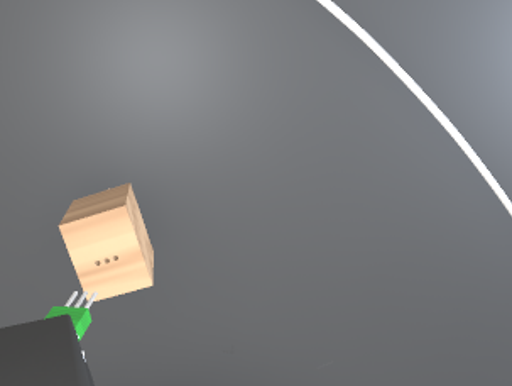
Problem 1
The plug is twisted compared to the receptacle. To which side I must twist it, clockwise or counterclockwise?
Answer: Counterclockwise
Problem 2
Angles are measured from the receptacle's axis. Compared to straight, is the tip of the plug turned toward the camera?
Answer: Yes
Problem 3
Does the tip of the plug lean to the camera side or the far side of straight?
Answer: It leans to the camera side, by 17°.
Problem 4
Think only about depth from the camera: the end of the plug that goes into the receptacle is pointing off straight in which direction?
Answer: Toward the camera
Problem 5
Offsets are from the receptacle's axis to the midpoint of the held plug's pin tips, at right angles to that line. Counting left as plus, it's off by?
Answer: 2.8 mm
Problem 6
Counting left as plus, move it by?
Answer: -2.8 mm
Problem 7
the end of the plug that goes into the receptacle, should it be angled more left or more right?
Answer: left
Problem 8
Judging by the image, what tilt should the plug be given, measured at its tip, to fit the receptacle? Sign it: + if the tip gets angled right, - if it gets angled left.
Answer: -12°
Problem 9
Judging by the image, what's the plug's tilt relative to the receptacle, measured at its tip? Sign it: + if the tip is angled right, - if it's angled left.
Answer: 12°
